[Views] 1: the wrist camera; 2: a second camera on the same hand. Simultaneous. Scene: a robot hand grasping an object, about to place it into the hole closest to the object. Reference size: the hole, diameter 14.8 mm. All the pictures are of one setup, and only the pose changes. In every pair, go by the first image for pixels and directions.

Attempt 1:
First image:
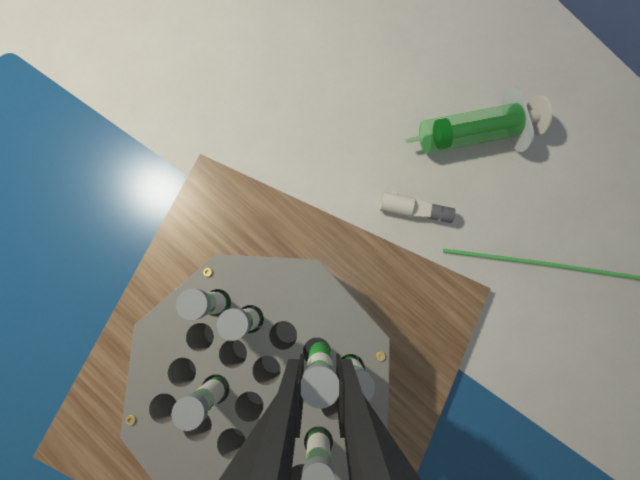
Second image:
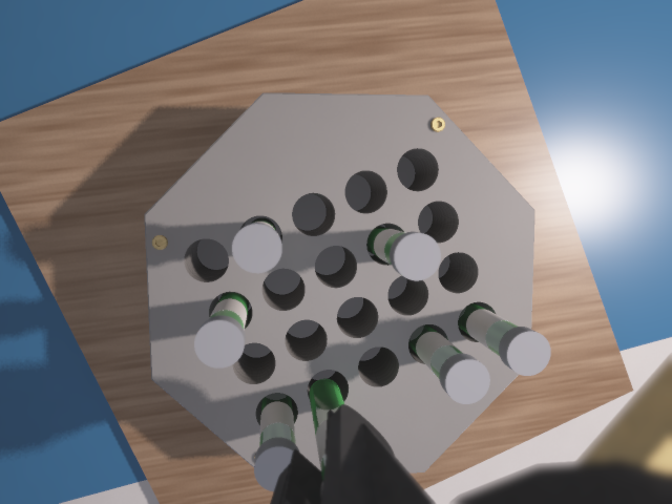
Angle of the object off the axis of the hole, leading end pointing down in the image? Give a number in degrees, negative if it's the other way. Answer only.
-1
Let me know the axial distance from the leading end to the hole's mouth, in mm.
0.2

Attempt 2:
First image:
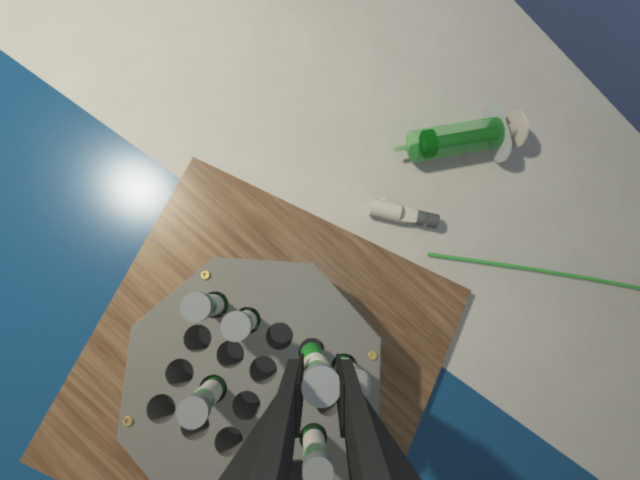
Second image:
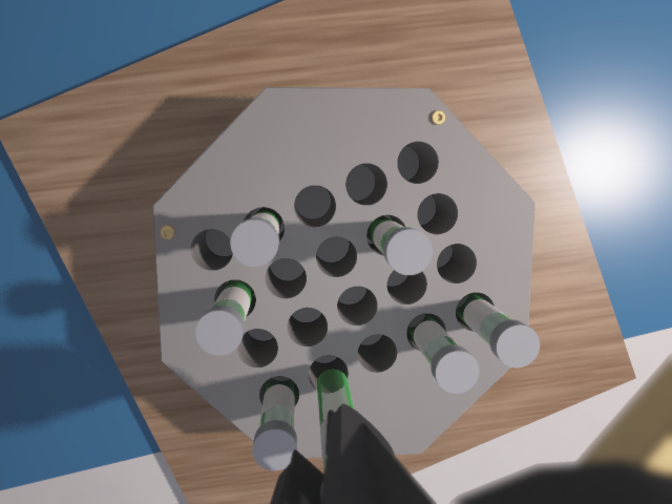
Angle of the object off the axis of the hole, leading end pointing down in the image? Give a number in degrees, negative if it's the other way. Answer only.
0
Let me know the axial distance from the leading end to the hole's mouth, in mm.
8.8

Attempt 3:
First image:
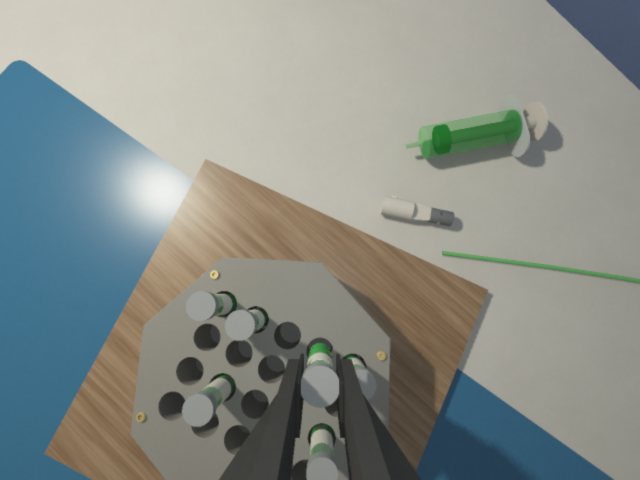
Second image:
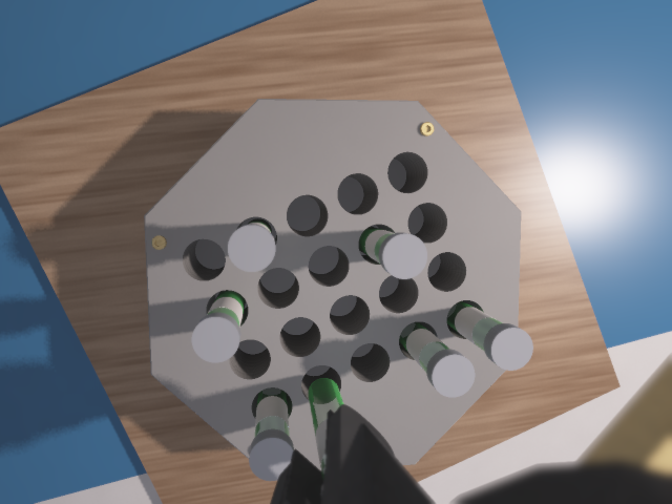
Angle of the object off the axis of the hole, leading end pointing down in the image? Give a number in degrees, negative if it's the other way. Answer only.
0
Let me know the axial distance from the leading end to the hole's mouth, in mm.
7.4
